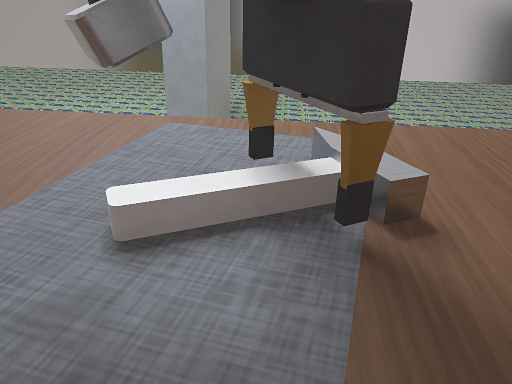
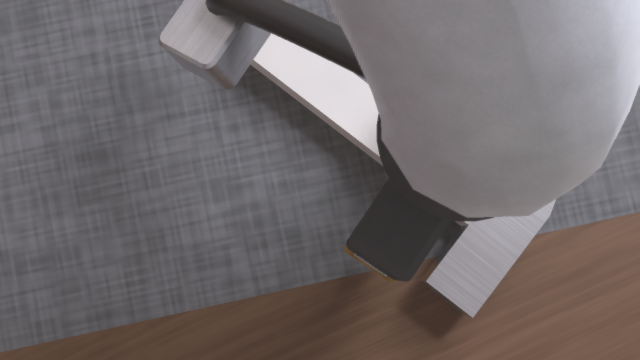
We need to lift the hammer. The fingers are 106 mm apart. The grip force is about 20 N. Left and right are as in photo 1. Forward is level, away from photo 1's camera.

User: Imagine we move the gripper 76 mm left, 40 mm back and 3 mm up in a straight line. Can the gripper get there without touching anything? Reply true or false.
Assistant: true
